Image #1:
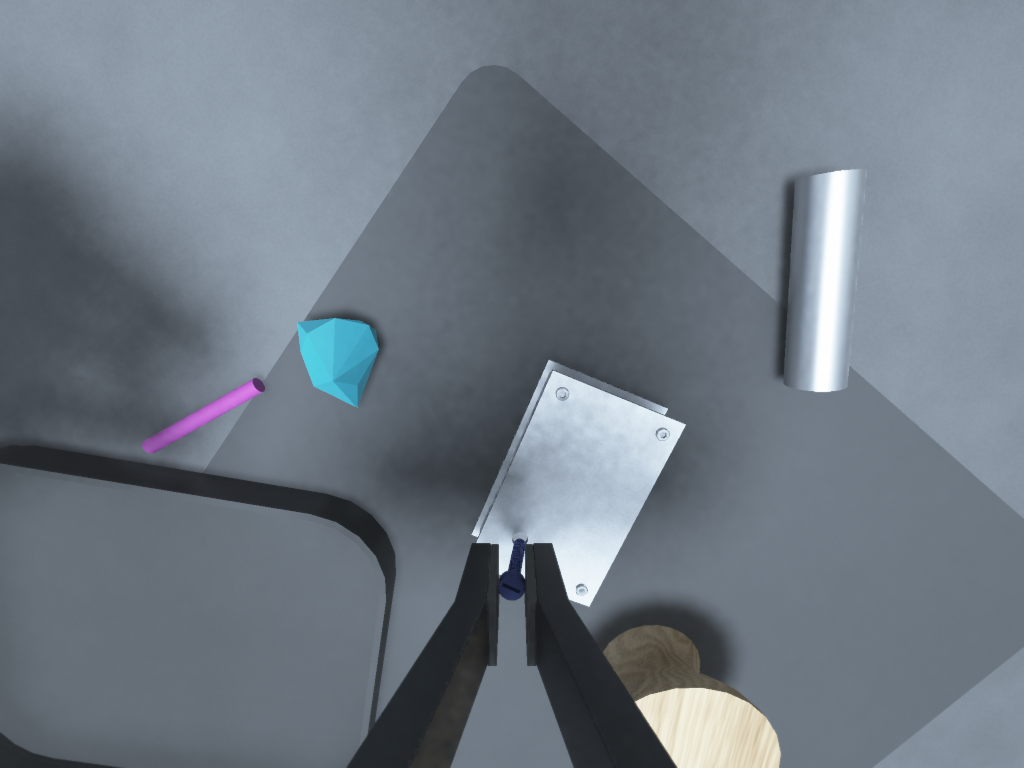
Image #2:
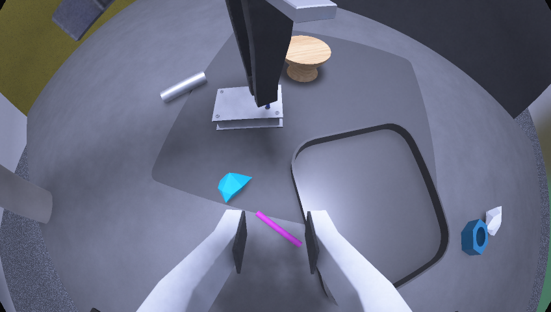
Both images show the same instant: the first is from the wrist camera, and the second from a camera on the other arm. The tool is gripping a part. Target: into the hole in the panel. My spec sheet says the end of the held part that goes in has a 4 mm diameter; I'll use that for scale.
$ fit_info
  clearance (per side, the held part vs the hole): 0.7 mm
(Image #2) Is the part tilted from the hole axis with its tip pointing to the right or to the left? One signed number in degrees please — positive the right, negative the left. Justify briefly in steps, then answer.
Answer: Tip at (268, 106)
10 mm back along its center line: (266, 101)
If it were straight, that would be at (267, 100)
The difference has a component of 1.0 px to the left
At about 1.04 px/mm, that's 1.0 / 1.04 = 1.0 mm
Its rear end leans asin(1.0 / 10) = 6° that way, so its tip points to the right
=> 6
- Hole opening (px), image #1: (519, 539)
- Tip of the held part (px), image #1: (519, 543)
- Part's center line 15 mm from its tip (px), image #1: (515, 566)
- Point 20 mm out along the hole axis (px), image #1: (521, 578)
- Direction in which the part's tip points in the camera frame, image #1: [0.10, -0.11, 0.99]
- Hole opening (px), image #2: (267, 107)
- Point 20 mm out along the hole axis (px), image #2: (266, 94)
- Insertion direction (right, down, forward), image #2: [0.02, 0.41, 0.91]
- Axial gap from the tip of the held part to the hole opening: 1.3 mm
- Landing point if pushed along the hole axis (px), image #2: (268, 107)
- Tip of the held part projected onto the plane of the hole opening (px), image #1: (519, 541)
